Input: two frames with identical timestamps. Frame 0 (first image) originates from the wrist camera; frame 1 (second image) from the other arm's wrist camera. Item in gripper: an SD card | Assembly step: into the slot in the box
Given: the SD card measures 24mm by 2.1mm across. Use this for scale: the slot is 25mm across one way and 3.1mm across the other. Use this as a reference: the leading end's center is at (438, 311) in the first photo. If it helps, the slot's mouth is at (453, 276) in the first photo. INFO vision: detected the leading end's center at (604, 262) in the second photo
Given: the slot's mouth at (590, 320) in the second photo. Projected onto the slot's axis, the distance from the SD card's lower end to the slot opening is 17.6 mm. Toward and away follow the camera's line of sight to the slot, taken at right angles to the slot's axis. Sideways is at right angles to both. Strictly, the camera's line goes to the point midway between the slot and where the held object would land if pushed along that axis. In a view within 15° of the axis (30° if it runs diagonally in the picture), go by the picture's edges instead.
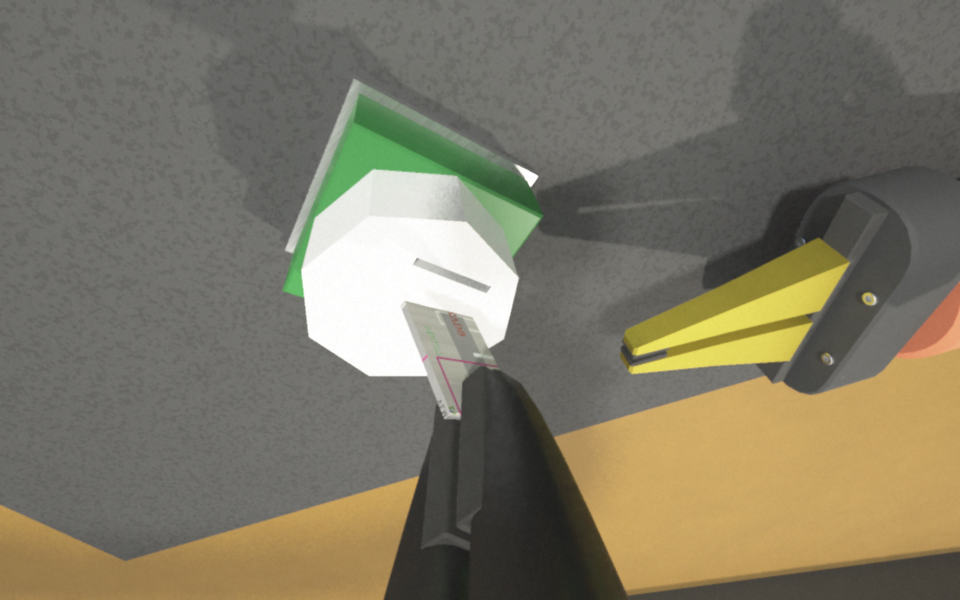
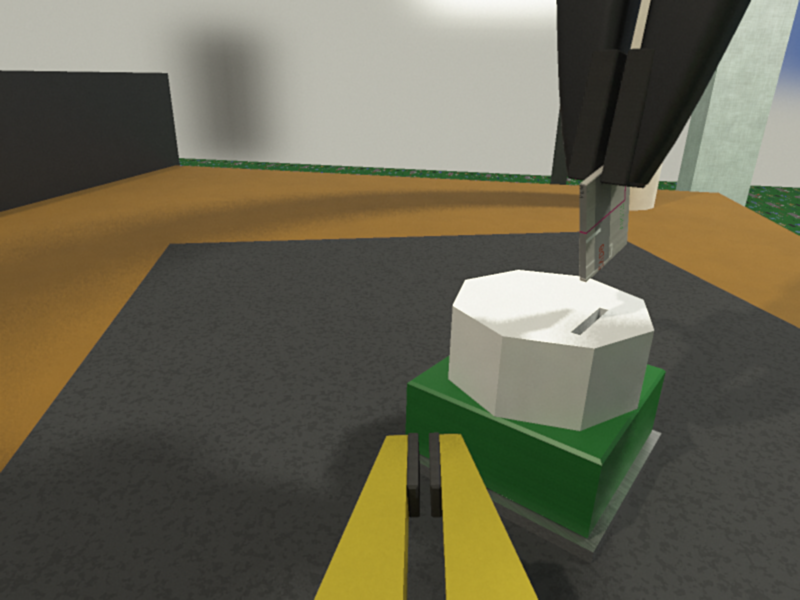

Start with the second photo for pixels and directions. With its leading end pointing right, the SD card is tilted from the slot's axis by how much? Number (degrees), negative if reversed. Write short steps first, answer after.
Leading end at (604, 262)
20 mm back along its center line: (605, 204)
If it were straight, that would be at (615, 197)
The difference has a component of 8.1 px left
At about 3.65 px/mm, that's 8.1 / 3.65 = 2.2 mm
Its rear end leans asin(2.2 / 20) = 6° that way, so its leading end points right
Final answer: 6
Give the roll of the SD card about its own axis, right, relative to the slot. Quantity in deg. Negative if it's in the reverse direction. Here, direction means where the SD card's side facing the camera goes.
-9
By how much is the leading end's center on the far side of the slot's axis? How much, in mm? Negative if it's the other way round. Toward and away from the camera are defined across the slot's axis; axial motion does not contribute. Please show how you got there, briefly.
The second photo: leading end at (604, 262), slot at (590, 320)
The first photo: leading end at (438, 311), slot at (453, 276)
Let g be the gap along the axis, d the offset away from the second photo's camera, and s the offset to the right in the second photo
s ≈ 1.1 mm
In the second photo it looks 18.5 mm out along the axis: 0.92 g + 0.38 d = 18.5
In the first photo it looks -5.1 mm across the axis (right is positive): -0.95 d + 0.32 s = -5.1
Solving: g = 17.7 mm, d = 5.7 mm
Final answer: 5.7
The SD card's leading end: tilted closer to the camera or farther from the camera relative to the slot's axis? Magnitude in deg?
18° farther
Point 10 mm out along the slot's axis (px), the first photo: (456, 298)
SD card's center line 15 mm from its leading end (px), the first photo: (459, 357)
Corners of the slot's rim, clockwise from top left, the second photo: (570, 332), (599, 307), (608, 309), (580, 335)
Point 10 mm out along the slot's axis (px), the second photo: (595, 290)
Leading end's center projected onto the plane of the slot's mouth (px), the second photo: (595, 314)
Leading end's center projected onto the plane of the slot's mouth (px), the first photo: (434, 270)
